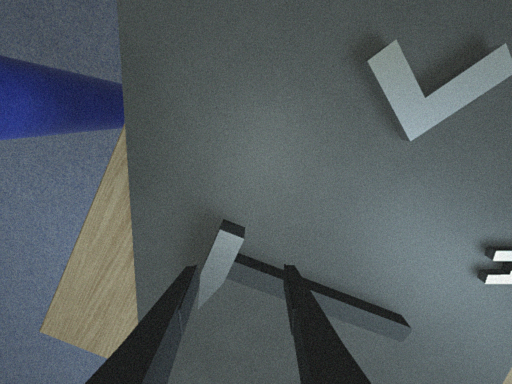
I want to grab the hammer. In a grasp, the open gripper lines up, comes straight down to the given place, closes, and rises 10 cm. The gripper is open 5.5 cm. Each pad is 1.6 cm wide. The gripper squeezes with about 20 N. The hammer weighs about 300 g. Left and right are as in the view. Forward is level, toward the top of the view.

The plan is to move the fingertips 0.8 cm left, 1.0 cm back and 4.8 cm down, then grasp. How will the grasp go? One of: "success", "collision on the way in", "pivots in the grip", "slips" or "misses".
misses
